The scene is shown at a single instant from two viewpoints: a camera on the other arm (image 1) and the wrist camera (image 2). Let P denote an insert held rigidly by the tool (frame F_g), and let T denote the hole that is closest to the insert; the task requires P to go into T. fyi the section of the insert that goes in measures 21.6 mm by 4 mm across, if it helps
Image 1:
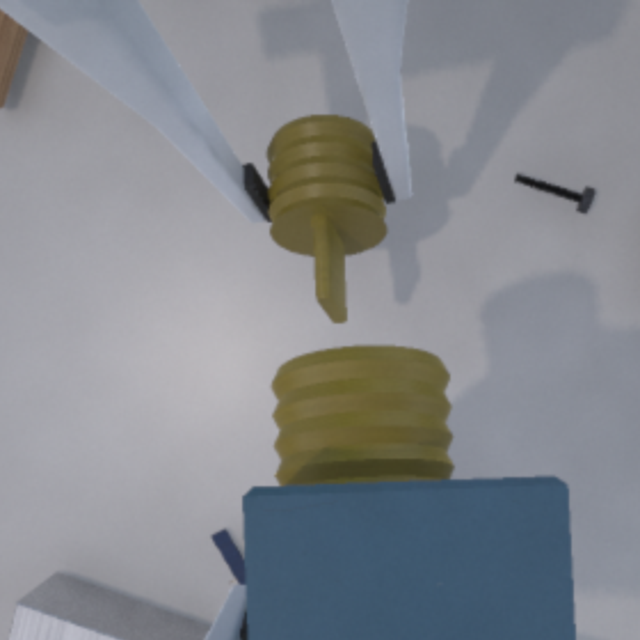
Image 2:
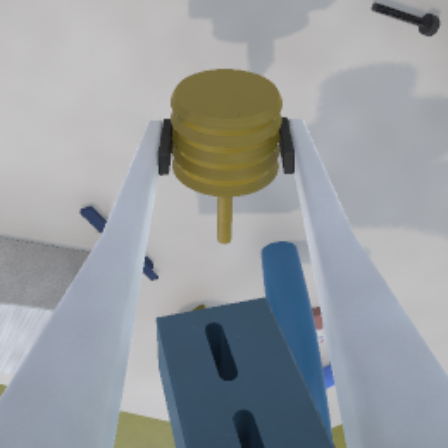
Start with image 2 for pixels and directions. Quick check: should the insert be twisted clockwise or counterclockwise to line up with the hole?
counterclockwise
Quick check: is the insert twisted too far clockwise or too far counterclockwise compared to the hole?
clockwise
